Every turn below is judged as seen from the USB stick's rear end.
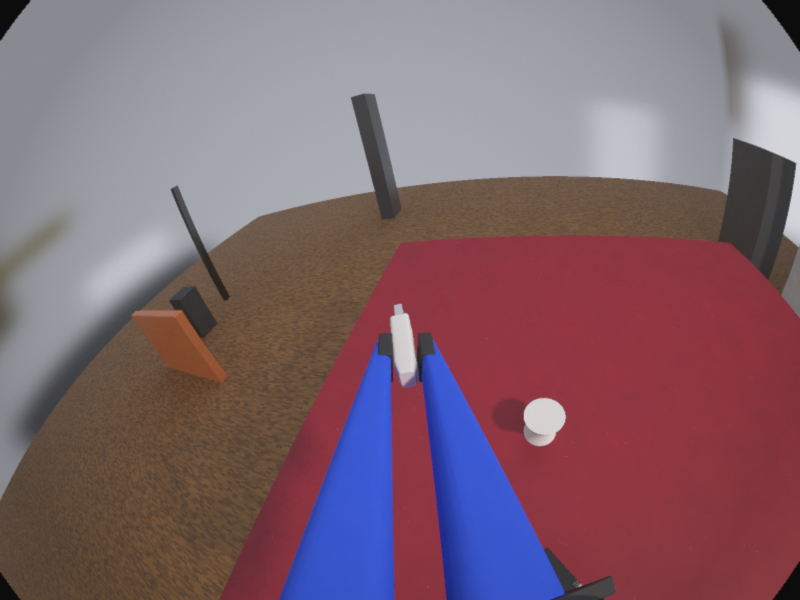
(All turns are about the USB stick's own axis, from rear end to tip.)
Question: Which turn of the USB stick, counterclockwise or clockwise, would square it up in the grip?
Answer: clockwise

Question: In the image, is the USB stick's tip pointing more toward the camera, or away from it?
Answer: away
